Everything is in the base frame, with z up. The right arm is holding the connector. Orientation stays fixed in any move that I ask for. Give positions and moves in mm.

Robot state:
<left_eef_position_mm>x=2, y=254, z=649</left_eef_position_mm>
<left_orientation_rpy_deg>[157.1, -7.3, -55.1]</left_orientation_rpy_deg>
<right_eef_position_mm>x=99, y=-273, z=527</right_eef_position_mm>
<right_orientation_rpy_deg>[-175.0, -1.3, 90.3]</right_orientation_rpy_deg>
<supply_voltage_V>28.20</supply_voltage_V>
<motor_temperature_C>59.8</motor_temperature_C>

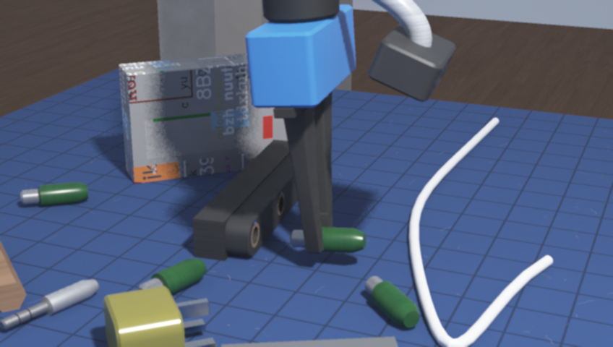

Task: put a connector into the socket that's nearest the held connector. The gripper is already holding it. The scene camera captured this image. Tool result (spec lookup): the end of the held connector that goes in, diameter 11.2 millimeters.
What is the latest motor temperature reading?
59.8 C

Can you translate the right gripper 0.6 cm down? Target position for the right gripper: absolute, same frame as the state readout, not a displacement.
x=99, y=-273, z=521
